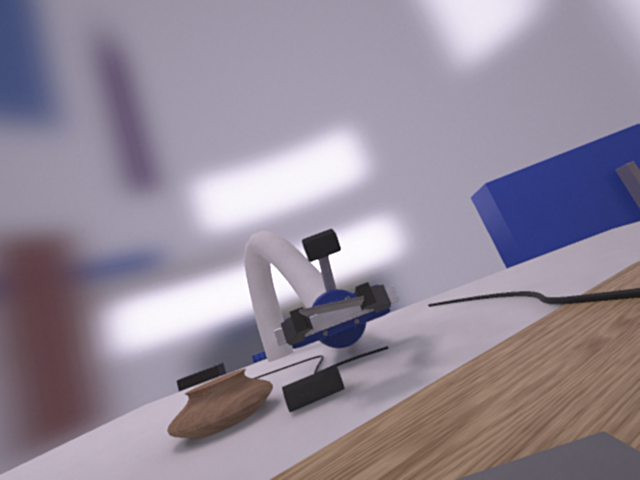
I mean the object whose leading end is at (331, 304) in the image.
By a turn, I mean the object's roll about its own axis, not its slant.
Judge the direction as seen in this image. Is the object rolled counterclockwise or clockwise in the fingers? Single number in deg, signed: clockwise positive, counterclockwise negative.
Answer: 9
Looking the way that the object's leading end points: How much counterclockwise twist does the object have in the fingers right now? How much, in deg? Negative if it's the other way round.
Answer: 9
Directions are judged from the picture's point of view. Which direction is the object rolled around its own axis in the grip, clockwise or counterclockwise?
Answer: Clockwise
